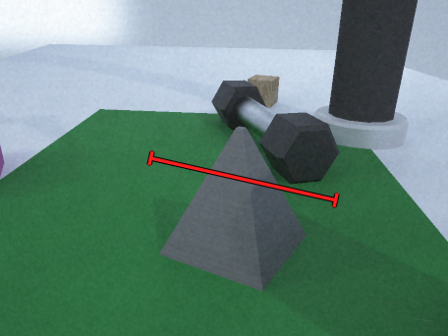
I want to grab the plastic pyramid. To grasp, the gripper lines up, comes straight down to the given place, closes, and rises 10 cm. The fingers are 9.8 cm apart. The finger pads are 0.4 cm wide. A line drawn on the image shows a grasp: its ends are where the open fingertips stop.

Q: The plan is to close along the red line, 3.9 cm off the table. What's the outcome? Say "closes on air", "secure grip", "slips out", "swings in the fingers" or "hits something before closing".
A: secure grip
